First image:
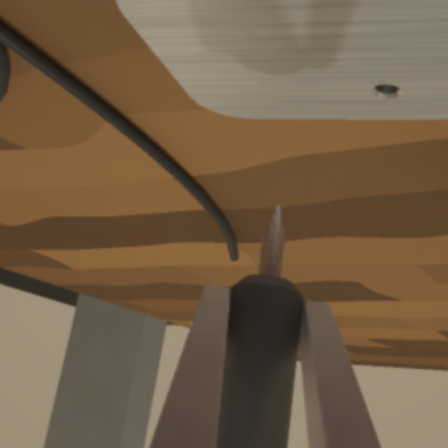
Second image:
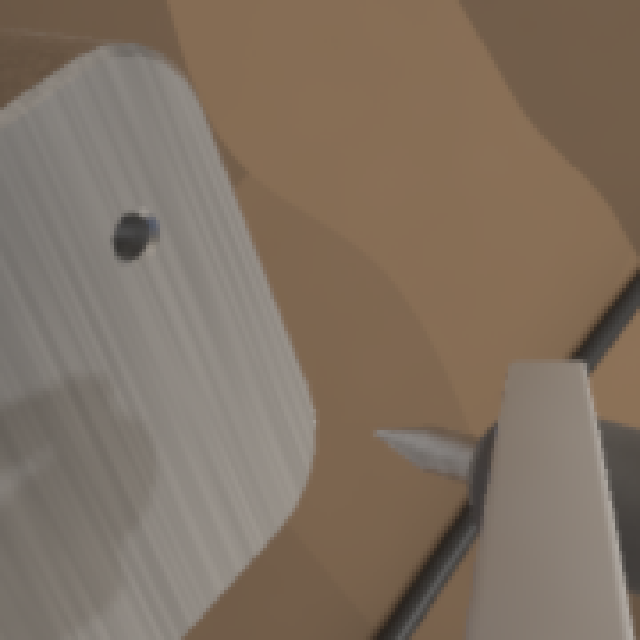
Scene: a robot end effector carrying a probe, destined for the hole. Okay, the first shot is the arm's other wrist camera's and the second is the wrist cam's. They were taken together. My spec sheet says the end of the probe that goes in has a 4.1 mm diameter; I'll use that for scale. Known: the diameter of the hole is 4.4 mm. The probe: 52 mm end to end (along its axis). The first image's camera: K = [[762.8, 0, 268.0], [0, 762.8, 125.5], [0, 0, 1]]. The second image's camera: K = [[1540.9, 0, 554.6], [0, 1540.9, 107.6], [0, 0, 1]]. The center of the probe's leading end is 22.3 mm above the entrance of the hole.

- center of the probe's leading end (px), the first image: (278, 205)
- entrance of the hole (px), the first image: (386, 91)
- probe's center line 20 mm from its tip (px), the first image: (263, 320)
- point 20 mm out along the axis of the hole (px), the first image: (378, 196)
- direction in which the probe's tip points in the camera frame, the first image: [0.13, -0.90, 0.42]
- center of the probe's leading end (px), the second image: (378, 432)
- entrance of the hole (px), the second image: (136, 238)
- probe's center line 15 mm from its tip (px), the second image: (512, 472)
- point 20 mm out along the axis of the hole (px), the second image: (299, 273)
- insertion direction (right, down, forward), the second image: [-0.83, -0.10, 0.54]
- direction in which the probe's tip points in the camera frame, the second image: [-0.81, -0.10, 0.57]
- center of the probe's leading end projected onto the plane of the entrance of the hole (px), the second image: (200, 382)
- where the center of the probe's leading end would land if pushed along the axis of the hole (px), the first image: (293, 92)

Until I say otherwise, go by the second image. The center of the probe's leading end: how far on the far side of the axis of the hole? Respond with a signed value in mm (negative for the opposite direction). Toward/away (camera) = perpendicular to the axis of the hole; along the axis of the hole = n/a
13

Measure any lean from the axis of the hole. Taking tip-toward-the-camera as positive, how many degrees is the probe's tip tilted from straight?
-2 degrees
